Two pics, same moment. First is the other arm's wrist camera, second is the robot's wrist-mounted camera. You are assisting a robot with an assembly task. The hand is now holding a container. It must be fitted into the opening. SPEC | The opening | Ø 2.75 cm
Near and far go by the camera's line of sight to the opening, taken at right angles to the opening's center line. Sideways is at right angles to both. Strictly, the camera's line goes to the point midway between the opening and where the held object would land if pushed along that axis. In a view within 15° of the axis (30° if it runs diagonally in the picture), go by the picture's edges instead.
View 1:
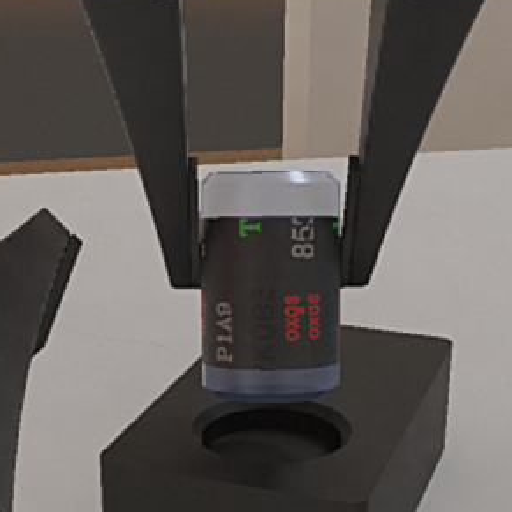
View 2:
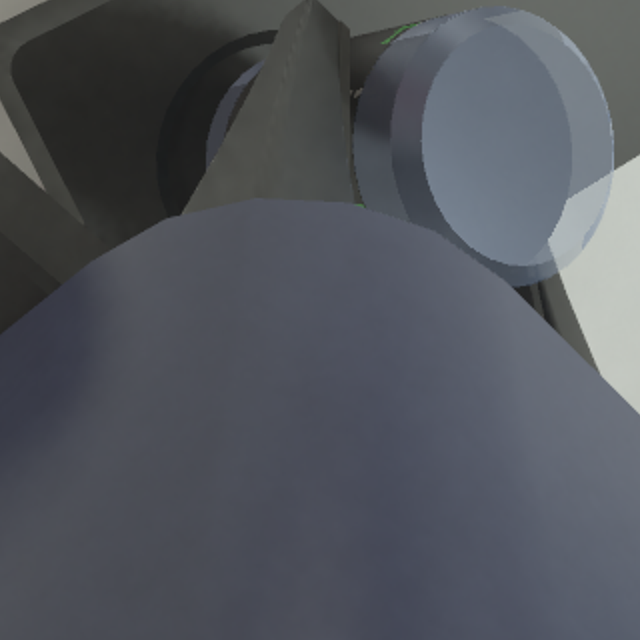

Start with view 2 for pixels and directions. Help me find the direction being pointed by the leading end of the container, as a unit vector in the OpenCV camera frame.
[-0.52, 0.13, 0.84]

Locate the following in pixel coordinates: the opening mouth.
(280,156)

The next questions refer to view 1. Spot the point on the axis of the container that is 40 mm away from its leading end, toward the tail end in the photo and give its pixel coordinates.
(269,182)

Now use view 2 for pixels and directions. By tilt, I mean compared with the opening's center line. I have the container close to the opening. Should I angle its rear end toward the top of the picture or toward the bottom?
Bottom

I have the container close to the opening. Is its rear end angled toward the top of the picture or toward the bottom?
Top

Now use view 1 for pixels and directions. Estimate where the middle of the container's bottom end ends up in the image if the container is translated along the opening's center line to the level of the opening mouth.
(270,427)

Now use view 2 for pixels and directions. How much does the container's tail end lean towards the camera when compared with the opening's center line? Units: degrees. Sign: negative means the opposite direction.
-4.0

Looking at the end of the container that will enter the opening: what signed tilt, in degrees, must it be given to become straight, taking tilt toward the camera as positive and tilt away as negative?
-4.0°

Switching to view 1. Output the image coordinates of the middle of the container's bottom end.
(270,393)

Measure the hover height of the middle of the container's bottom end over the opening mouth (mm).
7 mm

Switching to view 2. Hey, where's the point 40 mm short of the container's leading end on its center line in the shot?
(507,144)

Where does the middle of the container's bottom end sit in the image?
(299,163)

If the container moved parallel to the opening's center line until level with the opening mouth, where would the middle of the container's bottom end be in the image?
(279,154)

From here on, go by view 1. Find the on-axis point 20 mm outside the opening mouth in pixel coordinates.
(273,331)

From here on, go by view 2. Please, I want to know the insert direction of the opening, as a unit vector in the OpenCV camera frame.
[-0.38, -0.06, 0.92]

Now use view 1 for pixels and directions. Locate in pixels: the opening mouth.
(271,427)

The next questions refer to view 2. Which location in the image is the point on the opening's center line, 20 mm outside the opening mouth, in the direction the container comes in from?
(341,183)

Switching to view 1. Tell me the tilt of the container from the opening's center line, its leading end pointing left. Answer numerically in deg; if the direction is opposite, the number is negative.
-1.4
